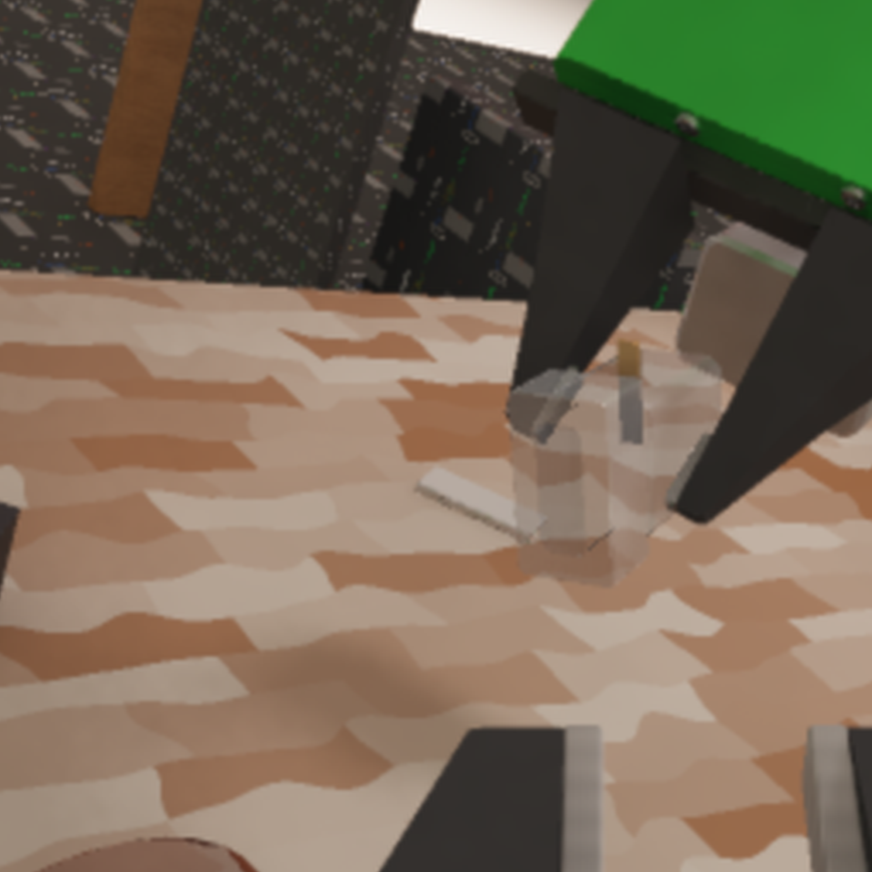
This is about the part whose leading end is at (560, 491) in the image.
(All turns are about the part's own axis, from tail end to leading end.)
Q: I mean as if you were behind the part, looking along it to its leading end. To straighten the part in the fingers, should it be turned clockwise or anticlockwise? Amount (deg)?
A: 20° anticlockwise
